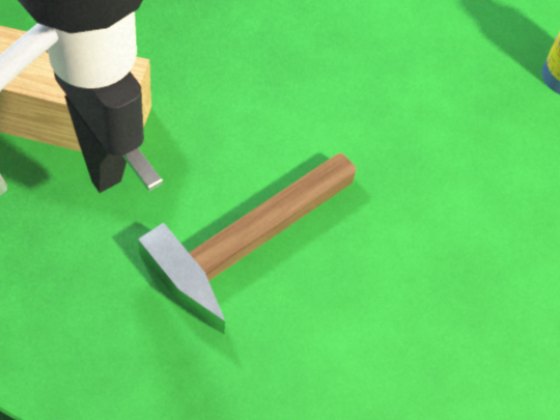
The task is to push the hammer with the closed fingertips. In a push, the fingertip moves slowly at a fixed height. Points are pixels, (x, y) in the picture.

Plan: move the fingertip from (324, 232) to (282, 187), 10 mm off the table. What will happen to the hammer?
It slides, and turns counterclockwise by about 20° (seen from above).
